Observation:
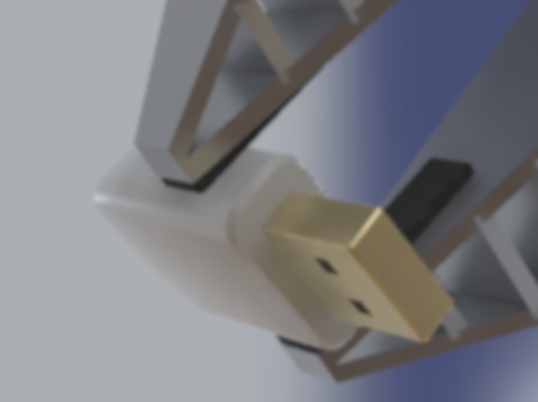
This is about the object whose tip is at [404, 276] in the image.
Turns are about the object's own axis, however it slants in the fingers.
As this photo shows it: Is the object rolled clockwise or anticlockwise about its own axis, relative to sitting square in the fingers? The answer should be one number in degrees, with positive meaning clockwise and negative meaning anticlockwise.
-5
